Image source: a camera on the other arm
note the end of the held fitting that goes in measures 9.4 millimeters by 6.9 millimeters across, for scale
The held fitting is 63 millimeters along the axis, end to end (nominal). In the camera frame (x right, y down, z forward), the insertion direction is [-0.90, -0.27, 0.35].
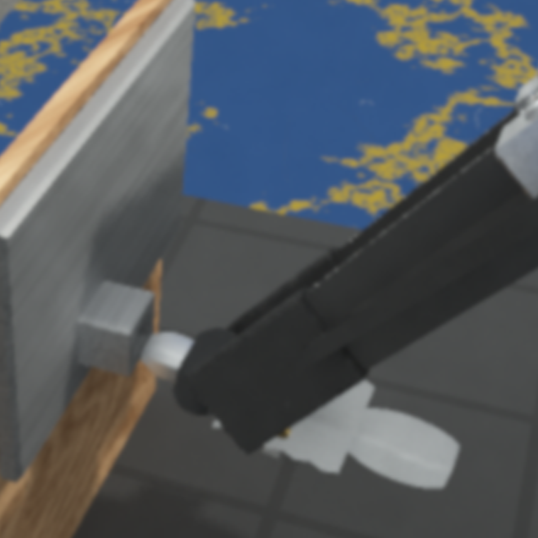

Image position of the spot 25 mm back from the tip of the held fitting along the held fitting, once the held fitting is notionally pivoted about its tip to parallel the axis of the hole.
[266, 379]

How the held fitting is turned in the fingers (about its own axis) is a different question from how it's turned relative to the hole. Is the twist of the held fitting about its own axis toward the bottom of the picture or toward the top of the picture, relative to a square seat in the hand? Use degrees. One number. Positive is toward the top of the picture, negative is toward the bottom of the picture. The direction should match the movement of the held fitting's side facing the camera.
-15

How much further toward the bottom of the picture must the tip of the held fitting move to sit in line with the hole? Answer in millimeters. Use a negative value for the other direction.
-2.1

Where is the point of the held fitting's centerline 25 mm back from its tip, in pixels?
[262, 392]

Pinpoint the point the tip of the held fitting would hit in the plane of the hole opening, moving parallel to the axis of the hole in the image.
[139, 344]

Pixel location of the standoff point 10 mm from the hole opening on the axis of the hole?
[188, 347]

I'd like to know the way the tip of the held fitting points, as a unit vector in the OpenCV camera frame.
[-0.88, -0.38, 0.28]

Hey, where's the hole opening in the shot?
[142, 335]

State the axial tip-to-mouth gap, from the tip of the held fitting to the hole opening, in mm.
1.7

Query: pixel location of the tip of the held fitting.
[147, 347]

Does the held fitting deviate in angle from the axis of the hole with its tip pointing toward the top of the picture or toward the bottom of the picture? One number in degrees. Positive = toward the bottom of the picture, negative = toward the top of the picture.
-6

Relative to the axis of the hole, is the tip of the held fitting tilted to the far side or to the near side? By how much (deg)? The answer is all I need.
4° to the near side

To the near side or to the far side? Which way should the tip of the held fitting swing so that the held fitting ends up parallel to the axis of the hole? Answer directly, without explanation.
Far side
